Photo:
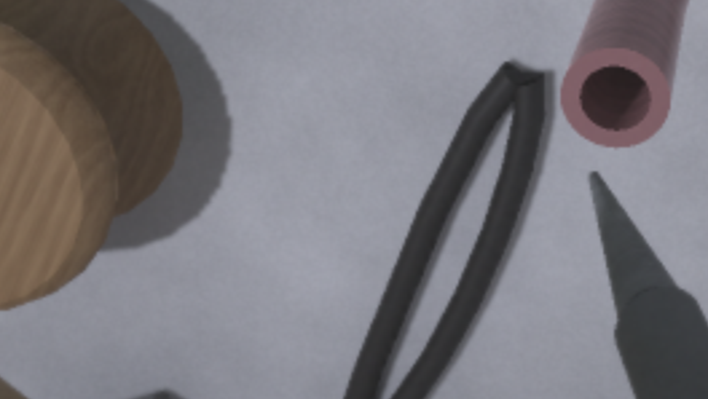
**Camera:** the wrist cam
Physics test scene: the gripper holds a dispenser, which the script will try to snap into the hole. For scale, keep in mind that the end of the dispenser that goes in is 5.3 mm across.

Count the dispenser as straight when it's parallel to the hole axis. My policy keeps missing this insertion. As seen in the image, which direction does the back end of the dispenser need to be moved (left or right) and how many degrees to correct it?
Left, 18 degrees
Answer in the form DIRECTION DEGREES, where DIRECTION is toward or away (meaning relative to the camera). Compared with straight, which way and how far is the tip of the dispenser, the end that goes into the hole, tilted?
away 8
